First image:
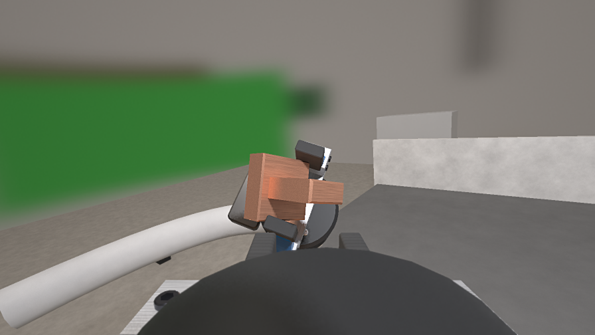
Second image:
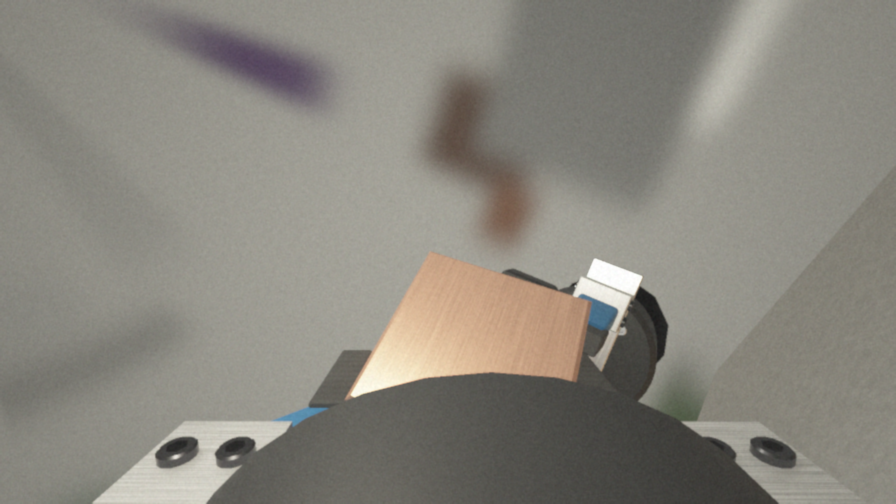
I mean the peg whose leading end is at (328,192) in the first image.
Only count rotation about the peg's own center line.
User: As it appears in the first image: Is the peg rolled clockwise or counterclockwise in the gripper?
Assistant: Counterclockwise

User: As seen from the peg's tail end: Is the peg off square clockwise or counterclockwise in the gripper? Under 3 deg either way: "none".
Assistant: Clockwise

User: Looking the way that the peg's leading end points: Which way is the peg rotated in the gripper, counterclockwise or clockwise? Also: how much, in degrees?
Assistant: Clockwise, 22 deg

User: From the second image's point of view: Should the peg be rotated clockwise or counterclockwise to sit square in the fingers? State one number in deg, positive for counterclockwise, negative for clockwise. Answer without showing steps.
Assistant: 22

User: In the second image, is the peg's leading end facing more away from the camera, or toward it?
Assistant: Away
